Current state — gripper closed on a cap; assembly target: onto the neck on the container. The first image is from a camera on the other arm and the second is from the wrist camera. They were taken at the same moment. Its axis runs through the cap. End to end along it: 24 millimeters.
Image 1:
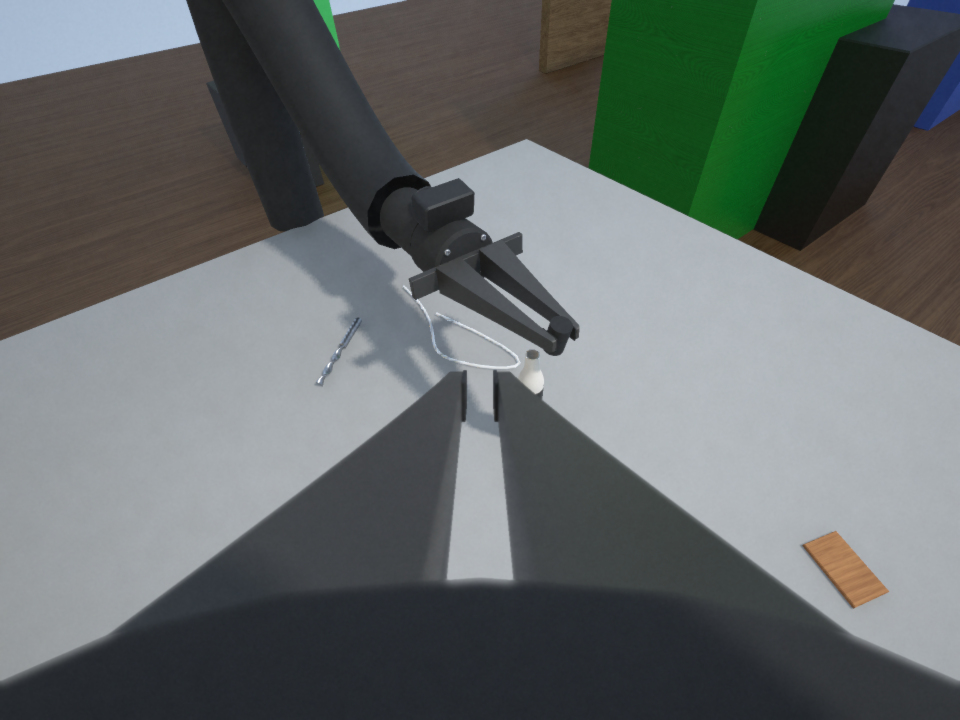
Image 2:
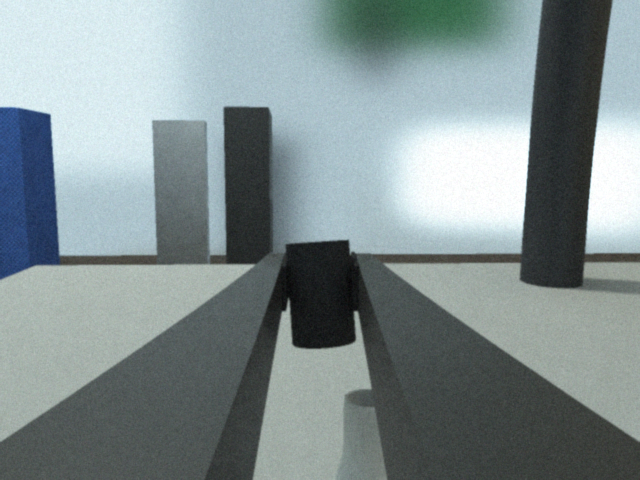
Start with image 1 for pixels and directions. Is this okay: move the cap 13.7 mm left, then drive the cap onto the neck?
Not yet. Tilt the cap's top 9° left and 4° away from the camera, pivoting on its bottom. Then make that move, and push it straight on.
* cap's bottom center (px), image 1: (552, 347)
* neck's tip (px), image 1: (532, 354)
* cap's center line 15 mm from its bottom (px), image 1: (558, 333)
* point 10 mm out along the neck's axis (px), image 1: (533, 344)
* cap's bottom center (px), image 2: (324, 342)
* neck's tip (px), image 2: (367, 398)
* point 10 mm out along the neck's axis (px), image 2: (368, 355)
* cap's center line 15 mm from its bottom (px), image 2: (319, 280)
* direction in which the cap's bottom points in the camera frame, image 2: [0.07, 1.00, -0.01]
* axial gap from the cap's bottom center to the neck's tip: 9.5 mm
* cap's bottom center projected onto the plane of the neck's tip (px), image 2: (324, 380)
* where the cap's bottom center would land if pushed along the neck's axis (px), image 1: (551, 356)
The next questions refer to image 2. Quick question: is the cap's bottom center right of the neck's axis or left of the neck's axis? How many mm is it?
10.2 mm left
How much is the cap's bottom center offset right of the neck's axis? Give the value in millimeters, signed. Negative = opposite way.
-10.2
